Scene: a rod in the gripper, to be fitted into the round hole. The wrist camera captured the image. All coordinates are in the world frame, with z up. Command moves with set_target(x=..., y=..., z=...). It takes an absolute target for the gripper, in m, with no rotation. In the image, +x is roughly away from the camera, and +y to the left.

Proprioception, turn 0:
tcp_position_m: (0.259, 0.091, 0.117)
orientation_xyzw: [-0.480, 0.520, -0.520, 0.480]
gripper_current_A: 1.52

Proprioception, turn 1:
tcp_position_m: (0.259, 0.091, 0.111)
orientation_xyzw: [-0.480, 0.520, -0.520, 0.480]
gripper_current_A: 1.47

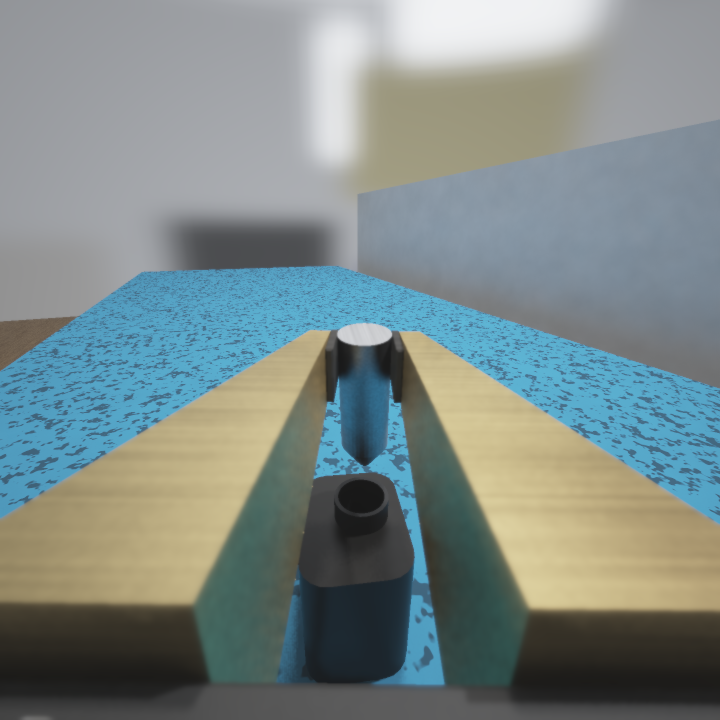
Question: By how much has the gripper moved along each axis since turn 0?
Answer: (0.000, 0.000, -0.006)

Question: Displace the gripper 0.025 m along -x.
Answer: set_target(x=0.234, y=0.091, z=0.111)
